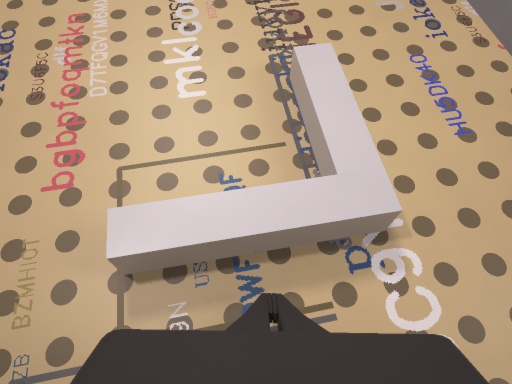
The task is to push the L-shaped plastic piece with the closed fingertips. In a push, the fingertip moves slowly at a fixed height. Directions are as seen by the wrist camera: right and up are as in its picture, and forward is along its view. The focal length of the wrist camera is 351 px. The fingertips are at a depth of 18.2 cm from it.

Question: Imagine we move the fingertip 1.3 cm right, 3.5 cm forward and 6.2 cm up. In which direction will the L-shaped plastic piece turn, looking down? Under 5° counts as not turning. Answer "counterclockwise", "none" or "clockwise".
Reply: none

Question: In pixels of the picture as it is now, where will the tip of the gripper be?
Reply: (289, 180)

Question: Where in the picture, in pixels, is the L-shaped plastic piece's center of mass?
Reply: (289, 172)

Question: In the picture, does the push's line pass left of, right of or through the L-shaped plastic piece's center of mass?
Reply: Through it

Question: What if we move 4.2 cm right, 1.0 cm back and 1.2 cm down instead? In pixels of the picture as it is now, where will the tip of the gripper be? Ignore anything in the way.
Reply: (356, 327)

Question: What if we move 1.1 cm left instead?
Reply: (249, 297)
